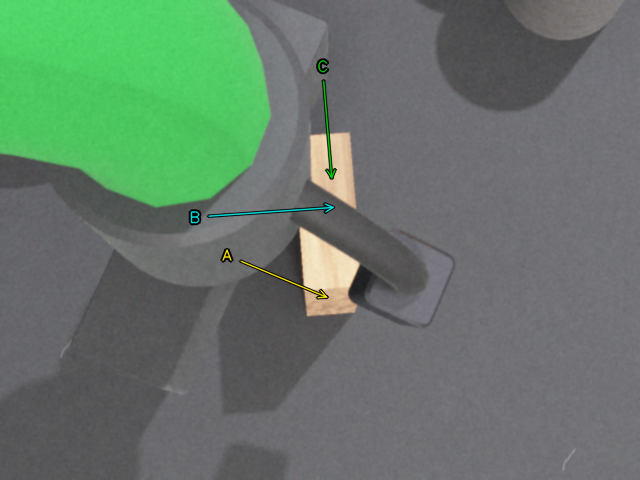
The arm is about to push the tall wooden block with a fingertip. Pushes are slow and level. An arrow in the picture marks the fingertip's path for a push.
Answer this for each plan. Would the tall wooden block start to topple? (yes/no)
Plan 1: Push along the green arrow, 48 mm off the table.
no
